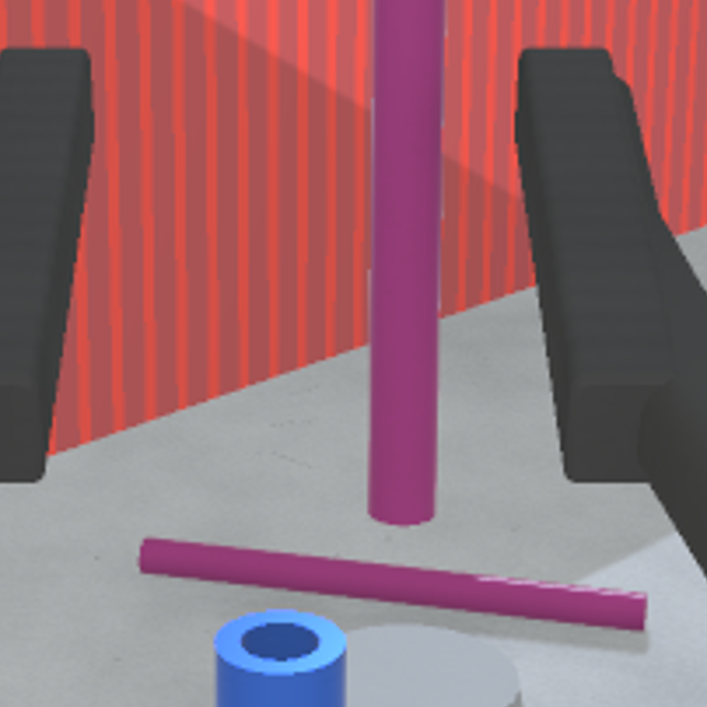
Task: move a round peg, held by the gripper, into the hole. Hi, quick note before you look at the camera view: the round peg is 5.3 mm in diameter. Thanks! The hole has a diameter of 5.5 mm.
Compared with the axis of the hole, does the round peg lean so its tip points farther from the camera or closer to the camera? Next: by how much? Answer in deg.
0.1° farther

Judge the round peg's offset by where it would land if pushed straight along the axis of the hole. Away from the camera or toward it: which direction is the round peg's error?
Away from the camera.

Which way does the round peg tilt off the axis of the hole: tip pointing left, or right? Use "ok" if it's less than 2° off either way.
ok

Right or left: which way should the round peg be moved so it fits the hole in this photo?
left

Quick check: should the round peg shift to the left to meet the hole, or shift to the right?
It should shift to the left.

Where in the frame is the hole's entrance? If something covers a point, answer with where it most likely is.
[280, 641]

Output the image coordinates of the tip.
[401, 511]

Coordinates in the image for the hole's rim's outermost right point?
[320, 641]

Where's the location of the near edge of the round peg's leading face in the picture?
[402, 526]

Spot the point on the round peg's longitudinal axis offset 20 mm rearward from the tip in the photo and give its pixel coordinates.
[405, 264]

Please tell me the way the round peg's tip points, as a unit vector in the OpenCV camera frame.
[0.00, 0.96, 0.28]

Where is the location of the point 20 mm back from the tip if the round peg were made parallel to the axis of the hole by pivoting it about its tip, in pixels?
[405, 263]

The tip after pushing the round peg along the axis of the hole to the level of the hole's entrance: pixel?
[401, 527]
